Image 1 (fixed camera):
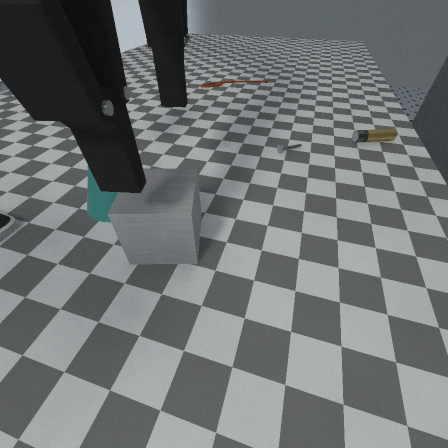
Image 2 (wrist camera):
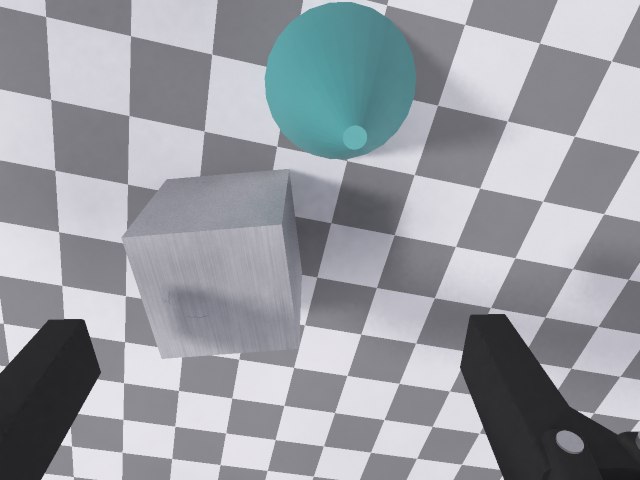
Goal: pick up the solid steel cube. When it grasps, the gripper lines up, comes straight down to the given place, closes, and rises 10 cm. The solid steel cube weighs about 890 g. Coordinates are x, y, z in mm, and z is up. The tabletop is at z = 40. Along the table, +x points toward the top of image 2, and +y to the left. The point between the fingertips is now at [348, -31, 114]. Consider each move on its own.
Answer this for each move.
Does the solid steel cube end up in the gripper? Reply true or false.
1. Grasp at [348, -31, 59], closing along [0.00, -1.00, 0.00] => true
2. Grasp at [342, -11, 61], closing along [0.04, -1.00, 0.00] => true
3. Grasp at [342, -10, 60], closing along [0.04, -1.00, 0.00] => true
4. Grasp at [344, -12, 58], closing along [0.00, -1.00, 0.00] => true
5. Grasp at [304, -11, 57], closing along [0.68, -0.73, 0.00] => false
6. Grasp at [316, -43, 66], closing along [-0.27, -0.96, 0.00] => false
